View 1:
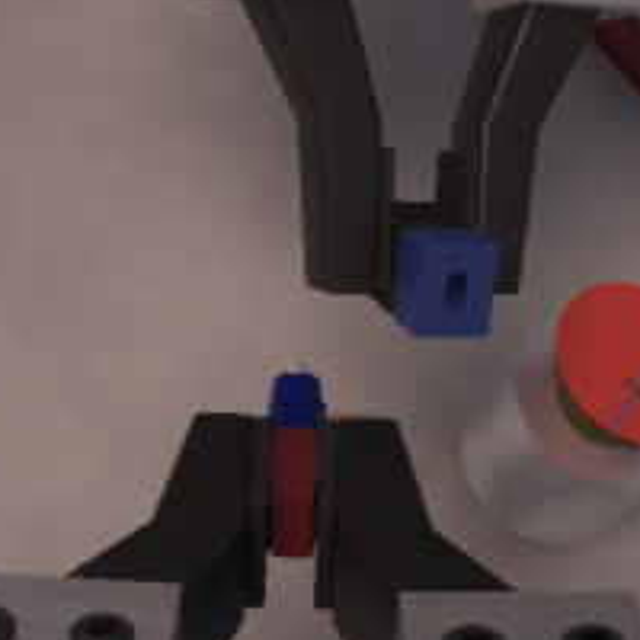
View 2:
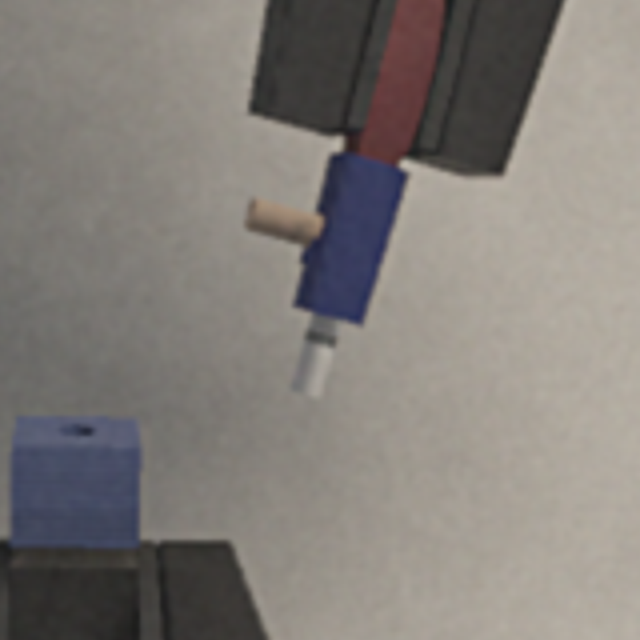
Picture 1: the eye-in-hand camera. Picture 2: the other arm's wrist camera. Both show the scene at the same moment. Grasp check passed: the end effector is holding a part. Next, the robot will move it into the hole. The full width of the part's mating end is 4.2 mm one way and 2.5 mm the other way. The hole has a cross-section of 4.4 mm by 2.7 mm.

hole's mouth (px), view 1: [456, 291]
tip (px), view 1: [297, 376]
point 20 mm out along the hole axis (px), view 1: [527, 346]
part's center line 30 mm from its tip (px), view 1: [292, 511]
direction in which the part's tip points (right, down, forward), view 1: [0.04, -0.24, 0.97]
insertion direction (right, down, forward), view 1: [-0.23, -0.17, 0.96]
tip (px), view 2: [305, 394]
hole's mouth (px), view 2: [76, 430]
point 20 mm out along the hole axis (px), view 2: [81, 157]
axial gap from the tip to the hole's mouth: 1 mm
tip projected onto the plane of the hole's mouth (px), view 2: [304, 408]
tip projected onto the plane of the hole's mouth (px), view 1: [294, 373]
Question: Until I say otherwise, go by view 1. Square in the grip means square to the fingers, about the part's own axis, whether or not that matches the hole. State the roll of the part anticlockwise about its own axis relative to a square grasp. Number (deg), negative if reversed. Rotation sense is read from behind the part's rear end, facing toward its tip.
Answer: 0
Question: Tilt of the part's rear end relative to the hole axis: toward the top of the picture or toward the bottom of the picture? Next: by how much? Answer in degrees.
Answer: down, 4°
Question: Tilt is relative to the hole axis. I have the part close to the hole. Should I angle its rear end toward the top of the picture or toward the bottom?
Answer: Top
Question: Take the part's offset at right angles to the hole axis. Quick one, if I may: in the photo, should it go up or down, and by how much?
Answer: Up, 8 mm
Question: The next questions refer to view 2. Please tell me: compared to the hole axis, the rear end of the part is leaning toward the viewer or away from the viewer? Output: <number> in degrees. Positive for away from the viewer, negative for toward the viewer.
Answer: +6
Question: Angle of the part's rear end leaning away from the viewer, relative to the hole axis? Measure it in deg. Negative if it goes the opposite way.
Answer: +6
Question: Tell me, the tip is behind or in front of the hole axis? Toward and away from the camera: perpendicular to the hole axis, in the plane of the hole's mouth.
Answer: behind
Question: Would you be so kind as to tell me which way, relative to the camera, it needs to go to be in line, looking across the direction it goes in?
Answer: Toward the camera
